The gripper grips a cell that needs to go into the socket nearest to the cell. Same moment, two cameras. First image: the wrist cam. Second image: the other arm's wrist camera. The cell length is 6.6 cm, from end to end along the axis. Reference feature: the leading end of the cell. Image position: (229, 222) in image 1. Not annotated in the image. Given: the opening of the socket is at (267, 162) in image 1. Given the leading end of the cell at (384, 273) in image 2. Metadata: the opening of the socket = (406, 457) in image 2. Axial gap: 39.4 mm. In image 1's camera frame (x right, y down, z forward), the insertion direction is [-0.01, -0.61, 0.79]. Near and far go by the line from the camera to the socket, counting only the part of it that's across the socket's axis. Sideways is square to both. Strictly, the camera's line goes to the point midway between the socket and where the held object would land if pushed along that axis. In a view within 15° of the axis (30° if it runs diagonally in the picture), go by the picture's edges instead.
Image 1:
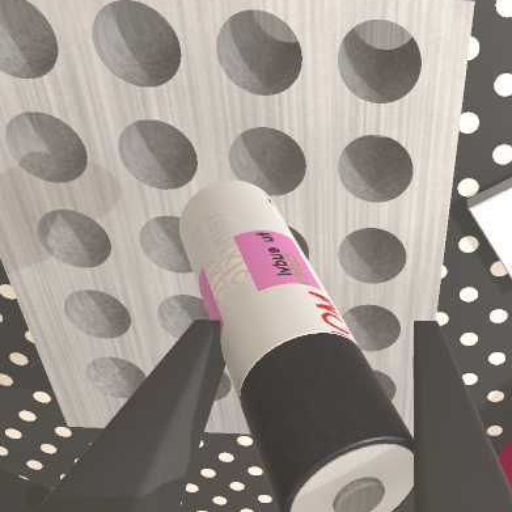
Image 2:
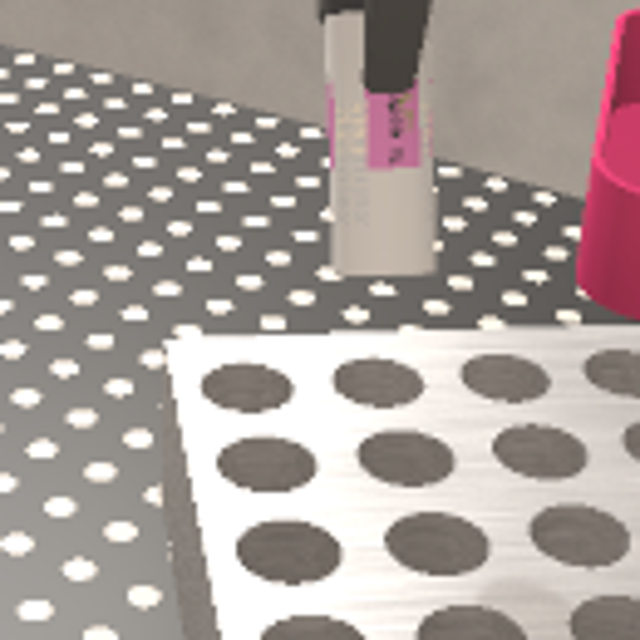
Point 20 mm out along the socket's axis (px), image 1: (251, 204)
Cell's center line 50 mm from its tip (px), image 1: (315, 406)
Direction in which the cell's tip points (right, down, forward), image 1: [-0.44, -0.57, 0.69]
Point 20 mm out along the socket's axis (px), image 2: (416, 367)
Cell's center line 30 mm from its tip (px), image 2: (379, 102)
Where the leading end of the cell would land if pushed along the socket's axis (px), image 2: (366, 458)
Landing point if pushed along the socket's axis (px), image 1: (266, 134)
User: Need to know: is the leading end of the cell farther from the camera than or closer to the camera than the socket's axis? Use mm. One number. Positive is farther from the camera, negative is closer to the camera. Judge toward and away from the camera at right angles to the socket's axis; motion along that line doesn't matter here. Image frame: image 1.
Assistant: -7.0
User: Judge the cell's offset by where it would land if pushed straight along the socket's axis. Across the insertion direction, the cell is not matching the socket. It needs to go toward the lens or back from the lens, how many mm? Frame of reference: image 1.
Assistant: Back from the lens, 7.0 mm.
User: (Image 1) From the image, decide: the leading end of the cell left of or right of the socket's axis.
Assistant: Left
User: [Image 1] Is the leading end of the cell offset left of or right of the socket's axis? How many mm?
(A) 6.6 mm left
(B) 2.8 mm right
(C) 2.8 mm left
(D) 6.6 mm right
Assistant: C
